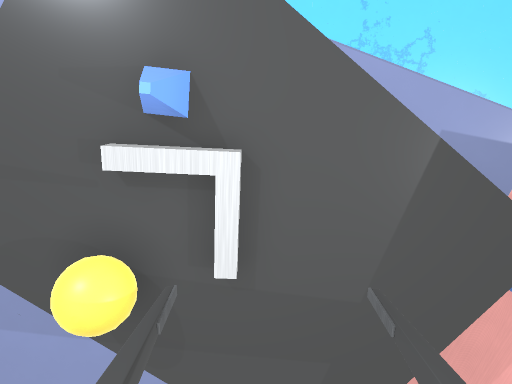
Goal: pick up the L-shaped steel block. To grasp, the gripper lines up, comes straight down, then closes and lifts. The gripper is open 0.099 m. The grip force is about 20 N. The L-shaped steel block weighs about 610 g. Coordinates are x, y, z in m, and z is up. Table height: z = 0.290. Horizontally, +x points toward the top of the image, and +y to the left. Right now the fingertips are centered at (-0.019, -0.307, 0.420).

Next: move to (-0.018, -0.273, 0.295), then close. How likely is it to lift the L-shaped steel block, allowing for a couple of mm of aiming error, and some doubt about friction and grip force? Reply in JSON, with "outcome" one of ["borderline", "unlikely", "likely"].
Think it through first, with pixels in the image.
Open fingertips: (173, 211) and (282, 212)
Their height above the table: 0.005 m
Way in: clear.
The fingers overlap it by 0.013 m from their tips.
Width at the pads: 0.020 m
Once gripped, the pads press on it head-on.
Weight: about 610 g
Center of mass: (198, 190), 0.032 m horizontally from the middle of where it's gripped
The pads can hold that.
Answer: {"outcome": "likely"}

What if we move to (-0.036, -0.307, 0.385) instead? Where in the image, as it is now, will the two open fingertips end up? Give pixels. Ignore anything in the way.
(192, 283) and (346, 285)

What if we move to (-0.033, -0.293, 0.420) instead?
(151, 311) and (338, 314)

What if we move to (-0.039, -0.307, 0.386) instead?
(192, 287) and (346, 289)

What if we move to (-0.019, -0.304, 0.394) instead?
(181, 265) and (346, 267)
